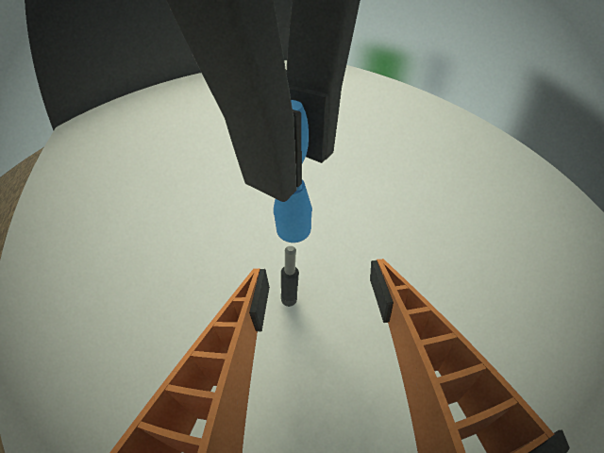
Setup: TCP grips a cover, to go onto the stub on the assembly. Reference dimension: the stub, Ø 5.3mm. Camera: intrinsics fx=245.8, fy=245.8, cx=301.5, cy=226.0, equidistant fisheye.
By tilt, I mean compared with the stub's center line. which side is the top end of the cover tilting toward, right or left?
left

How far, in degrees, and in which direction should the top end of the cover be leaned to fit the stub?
4° to the right

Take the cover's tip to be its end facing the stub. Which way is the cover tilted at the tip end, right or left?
Right

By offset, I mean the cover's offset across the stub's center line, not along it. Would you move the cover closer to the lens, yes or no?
Yes

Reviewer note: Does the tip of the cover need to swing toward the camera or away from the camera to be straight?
The tip needs to swing 7° toward the camera.

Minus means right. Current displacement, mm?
-1 mm

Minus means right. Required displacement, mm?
1 mm
